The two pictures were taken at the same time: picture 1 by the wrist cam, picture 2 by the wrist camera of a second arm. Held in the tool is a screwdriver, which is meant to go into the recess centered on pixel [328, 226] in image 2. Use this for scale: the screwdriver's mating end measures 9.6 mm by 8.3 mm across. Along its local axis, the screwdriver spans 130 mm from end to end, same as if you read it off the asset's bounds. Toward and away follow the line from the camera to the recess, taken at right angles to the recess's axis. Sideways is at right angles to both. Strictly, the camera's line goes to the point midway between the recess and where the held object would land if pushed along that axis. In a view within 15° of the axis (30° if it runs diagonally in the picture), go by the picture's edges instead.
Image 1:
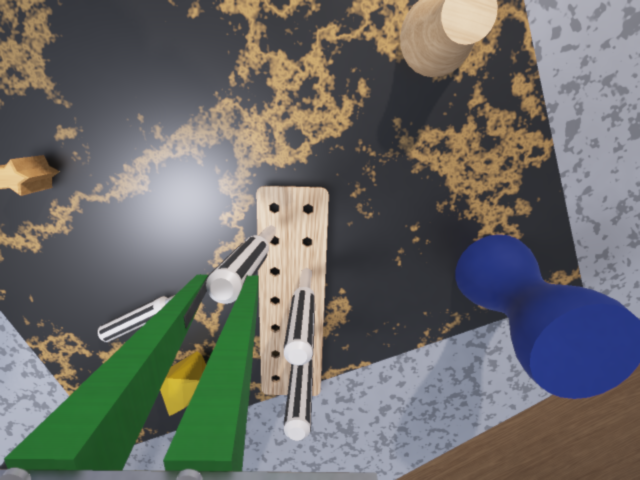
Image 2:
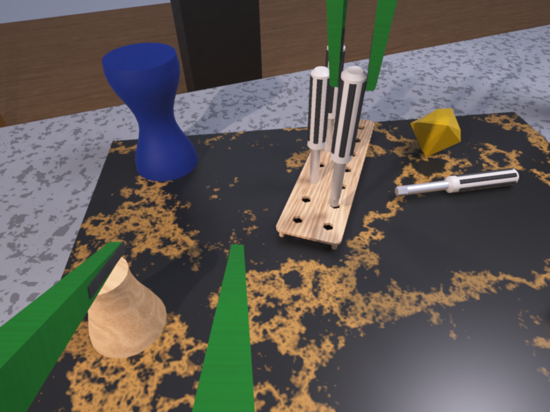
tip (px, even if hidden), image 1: [271, 230]
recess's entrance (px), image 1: [274, 208]
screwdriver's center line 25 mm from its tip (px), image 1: [265, 237]
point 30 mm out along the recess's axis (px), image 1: [269, 217]
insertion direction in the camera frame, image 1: [0.01, -0.32, 0.95]
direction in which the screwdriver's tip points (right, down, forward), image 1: [0.04, -0.24, 0.97]
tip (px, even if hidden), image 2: [333, 203]
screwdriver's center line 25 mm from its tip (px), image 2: [336, 184]
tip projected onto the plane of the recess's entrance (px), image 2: [332, 215]
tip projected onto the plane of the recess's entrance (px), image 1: [273, 224]
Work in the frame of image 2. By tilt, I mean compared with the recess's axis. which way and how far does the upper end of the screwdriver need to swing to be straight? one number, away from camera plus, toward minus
+5°
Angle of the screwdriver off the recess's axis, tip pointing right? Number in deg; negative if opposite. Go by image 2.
-1
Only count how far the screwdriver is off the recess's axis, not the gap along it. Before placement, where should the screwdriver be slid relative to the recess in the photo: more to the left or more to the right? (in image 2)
It should be slid more to the left.
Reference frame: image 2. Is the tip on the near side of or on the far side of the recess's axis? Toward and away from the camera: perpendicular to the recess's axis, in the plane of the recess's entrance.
far side
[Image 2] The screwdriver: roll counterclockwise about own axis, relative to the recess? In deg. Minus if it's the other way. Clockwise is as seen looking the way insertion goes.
0
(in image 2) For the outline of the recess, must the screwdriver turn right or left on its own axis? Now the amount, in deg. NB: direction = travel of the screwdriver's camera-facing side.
0°
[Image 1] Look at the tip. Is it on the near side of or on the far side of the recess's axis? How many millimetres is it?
far side, 13.4 mm
